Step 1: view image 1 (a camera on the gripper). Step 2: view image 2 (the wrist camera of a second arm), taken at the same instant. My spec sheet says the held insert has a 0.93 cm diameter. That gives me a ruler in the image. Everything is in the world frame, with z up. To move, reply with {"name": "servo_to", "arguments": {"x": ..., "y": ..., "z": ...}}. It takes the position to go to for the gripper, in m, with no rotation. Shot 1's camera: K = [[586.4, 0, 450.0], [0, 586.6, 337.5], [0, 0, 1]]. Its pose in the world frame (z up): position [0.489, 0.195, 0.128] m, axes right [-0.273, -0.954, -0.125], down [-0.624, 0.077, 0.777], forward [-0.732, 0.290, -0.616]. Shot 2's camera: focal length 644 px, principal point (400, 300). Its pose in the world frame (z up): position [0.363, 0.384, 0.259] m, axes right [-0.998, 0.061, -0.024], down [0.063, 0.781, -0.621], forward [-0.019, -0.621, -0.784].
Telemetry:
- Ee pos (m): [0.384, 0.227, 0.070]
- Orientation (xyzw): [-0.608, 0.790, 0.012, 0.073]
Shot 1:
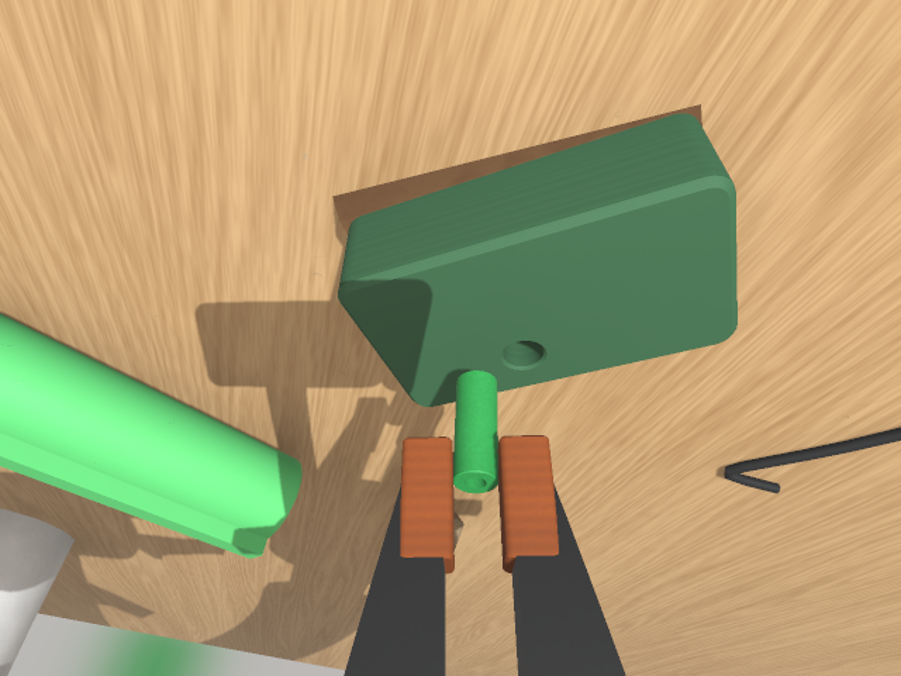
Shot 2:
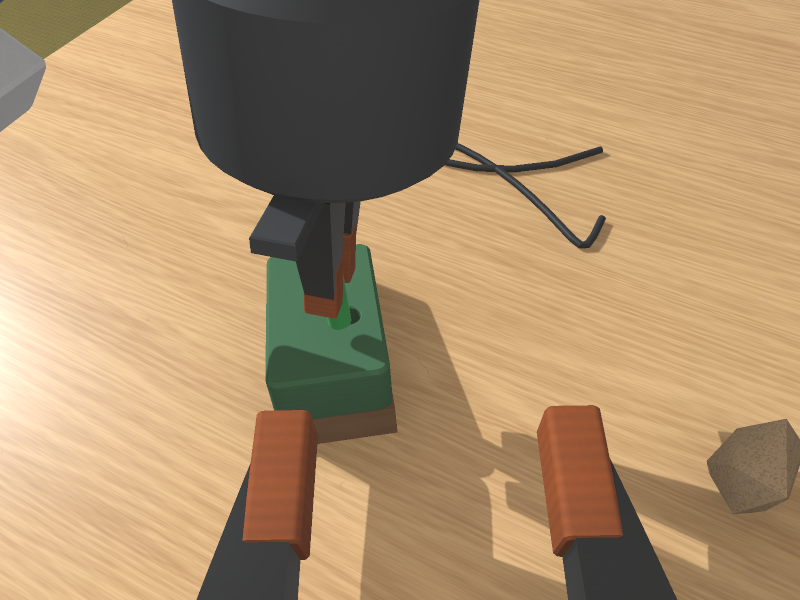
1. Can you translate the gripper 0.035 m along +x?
{"name": "servo_to", "arguments": {"x": 0.419, "y": 0.227, "z": 0.070}}
